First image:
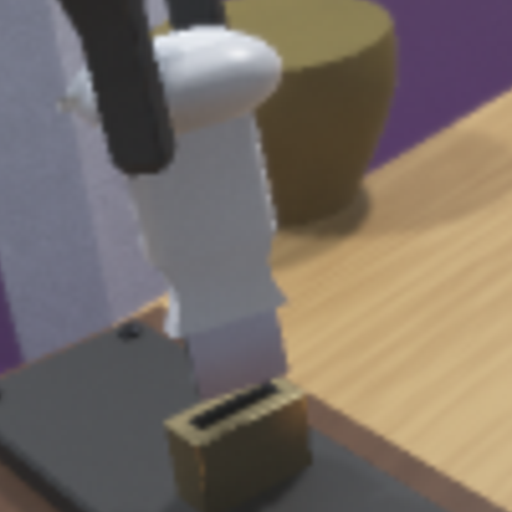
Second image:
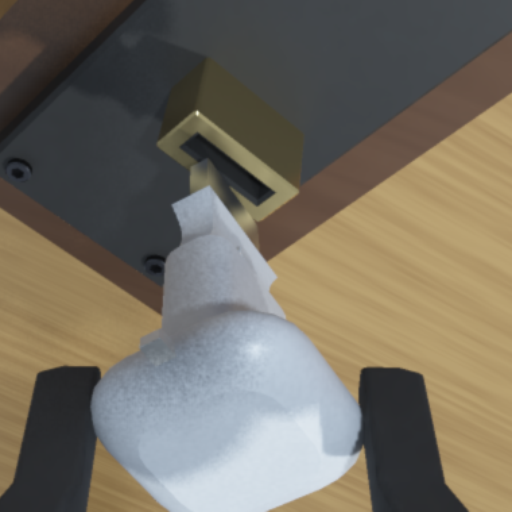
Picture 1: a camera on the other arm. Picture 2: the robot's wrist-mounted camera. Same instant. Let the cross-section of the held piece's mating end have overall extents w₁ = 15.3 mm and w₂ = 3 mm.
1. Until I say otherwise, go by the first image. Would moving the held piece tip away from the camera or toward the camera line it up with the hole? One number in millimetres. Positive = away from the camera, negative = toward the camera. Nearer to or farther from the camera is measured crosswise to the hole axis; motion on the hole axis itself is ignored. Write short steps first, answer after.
The first image: tip at (243, 385), hole at (235, 405)
The second image: tip at (224, 195), hole at (228, 170)
Let g be the gap along the axis, d the offset away from the first image's camera, and s the offset to the right in the first image
s ≈ 1.8 mm
In the first image it looks 3.0 mm out along the axis: 0.84 g + 0.54 d = 3.0
In the second image it looks 0.2 mm across the axis (right is positive): 0.92 d + 0.39 s = 0.2
Solving: g = 3.9 mm, d = -0.5 mm
Final answer: 0.5
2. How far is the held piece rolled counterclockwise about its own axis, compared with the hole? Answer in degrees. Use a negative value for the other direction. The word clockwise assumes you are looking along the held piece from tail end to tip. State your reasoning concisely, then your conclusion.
Across its tip, its midline runs from (202, 399) to (285, 372)
Matched to the hole, that would run from (207, 403) to (279, 368)
So it's rolled about 17° clockwise
Final answer: -17
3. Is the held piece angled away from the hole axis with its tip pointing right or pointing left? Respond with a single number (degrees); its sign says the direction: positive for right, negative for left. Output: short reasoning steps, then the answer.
Tip at (243, 385)
50 mm back along its center line: (169, 66)
If it were straight, that would be at (203, 75)
The difference has a component of 32.9 px left
At about 7.15 px/mm, that's 32.9 / 7.15 = 4.6 mm
Its tail end leans asin(4.6 / 50) = 5° that way, so its tip points right
Final answer: 5
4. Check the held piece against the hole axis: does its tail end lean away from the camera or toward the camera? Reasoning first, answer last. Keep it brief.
If it were straight, the held piece would be seen about 58° from end-on
It's seen about 68° from end-on
Its tail end leans 68 - 58 = 10° away from the camera, so its tip points toward the camera
Final answer: away
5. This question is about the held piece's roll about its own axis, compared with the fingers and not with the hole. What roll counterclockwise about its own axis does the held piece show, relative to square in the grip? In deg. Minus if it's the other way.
31
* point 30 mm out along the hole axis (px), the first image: (212, 236)
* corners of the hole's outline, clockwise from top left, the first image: (191, 420), (266, 383), (278, 390), (202, 428)
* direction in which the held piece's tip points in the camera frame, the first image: [0.19, 0.84, 0.51]
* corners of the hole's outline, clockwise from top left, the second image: (184, 147), (197, 136), (270, 192), (257, 202)
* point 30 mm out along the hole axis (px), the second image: (203, 311)
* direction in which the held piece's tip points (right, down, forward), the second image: [-0.03, -0.56, 0.83]
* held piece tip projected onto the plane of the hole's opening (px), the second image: (227, 179)
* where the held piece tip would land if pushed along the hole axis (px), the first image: (246, 405)
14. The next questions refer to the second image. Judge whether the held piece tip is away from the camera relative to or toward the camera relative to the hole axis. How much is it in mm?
away, 1.9 mm
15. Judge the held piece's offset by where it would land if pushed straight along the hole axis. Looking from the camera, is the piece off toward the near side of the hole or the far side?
Far side
